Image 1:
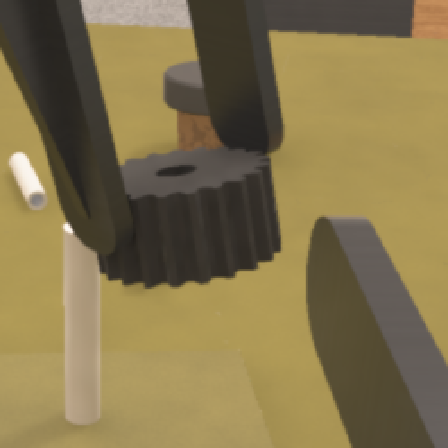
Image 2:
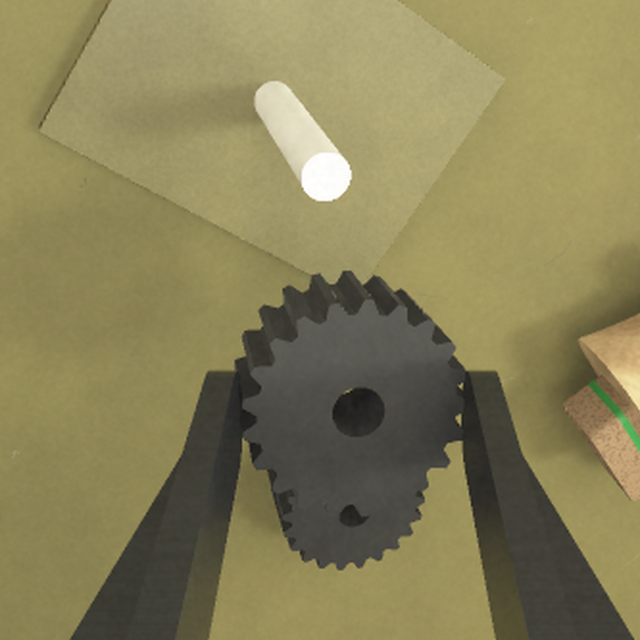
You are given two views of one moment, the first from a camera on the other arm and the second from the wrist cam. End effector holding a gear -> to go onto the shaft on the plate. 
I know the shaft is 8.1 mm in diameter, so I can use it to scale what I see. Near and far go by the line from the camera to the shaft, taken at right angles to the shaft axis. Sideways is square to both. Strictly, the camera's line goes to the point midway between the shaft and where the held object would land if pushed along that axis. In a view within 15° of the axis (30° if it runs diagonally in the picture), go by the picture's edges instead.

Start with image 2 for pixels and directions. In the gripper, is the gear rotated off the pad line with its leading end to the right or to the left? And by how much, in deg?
left, 11°

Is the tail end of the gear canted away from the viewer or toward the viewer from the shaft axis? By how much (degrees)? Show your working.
If it were straight, the gear would be seen about 34° from end-on
It's seen about 23° from end-on
Its tail end leans 34 - 23 = 11° toward the viewer, so its leading end points away from the viewer
Answer: toward, 11°

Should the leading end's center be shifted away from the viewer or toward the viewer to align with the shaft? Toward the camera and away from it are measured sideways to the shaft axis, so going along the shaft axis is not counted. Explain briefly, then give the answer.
Image 2: leading end at [338, 372], shaft at [326, 176]
Image 1: leading end at [189, 255], shaft at [81, 227]
Let g be the gap along the axis, d the offset away from image 2's camera, and s the offset to the right in image 2
s ≈ -13.8 mm
In image 2 it looks 28.4 mm out along the axis: 0.4 g + 0.91 d + 0.11 s = 28.4
In image 1 it looks -5.6 mm out along the axis: 0.92 g - 0.17 d + 0.34 s = -5.6
Solving: g = 4.7 mm, d = 30.8 mm
Answer: toward

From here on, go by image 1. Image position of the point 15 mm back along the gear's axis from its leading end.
[178, 182]

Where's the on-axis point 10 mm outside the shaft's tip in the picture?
[81, 184]

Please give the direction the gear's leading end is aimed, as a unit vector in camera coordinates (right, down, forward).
[0.17, 0.97, 0.18]

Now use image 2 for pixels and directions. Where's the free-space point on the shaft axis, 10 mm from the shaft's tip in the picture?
[341, 198]

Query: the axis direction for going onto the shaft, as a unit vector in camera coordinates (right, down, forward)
[-0.25, -0.44, 0.86]

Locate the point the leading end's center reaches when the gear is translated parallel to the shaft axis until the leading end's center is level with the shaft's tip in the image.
[332, 358]

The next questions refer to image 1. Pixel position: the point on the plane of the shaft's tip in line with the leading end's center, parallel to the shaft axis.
[188, 277]
